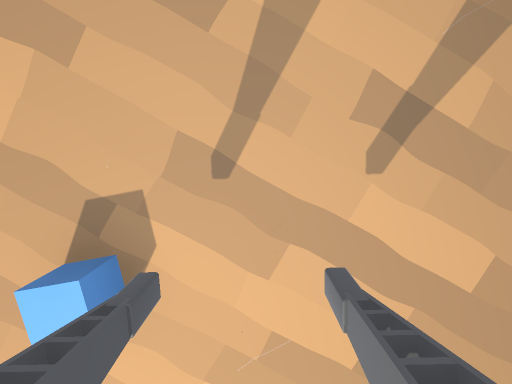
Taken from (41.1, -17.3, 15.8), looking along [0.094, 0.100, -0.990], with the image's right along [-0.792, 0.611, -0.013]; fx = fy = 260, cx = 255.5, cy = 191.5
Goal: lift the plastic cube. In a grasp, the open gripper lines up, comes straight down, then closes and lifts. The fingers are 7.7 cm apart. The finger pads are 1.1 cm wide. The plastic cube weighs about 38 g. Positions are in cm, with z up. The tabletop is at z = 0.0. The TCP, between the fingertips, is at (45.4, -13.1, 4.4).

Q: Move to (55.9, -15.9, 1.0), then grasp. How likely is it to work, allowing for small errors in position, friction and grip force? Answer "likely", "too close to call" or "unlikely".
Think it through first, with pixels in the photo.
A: Open fingertips: (23, 321) and (145, 319)
Their height above the table: 1.0 cm
Way in: clear.
The fingers overlap it by 2.5 cm from their tips.
Width at the pads: 3.4 cm
Once gripped, the pads press on it head-on.
Weight: about 38 g
Center of mass: (78, 299), 1.7 cm horizontally from the middle of where it's gripped
The pads can hold that.
Answer: likely

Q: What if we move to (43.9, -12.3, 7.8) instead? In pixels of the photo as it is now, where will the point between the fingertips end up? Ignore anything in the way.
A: (284, 325)

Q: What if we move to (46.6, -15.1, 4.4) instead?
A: (194, 266)

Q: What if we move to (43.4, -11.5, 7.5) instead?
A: (307, 328)

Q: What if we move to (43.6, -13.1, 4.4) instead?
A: (271, 261)

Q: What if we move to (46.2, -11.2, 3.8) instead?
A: (252, 315)

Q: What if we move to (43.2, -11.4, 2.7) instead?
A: (295, 268)

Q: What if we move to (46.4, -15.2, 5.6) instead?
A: (188, 273)
